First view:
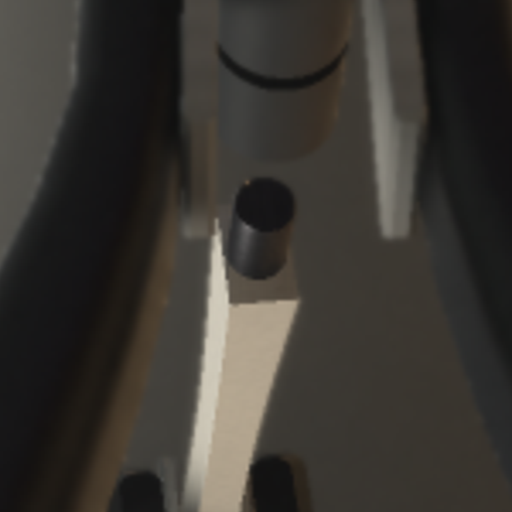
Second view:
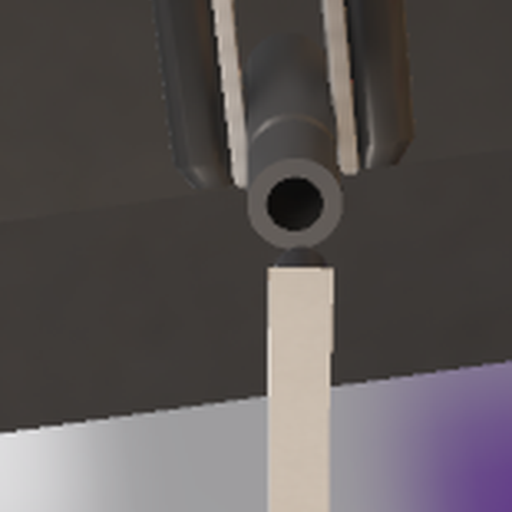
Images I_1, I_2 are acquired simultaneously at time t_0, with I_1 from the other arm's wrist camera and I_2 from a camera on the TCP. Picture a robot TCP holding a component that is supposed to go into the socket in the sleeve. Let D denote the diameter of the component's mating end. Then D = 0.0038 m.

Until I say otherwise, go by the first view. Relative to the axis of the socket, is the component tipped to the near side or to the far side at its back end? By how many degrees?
1° to the far side
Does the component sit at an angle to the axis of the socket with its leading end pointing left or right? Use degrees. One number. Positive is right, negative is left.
+2
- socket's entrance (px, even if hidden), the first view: [272, 106]
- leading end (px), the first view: [265, 204]
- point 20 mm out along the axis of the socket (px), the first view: [256, 273]
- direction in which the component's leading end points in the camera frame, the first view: [0.07, -0.58, -0.81]
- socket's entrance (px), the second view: [294, 204]
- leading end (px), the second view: [300, 270]
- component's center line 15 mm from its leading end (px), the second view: [299, 380]
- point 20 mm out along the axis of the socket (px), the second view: [302, 332]
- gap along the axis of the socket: 11.0 mm
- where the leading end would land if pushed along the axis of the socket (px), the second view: [296, 203]
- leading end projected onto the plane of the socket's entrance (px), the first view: [275, 106]
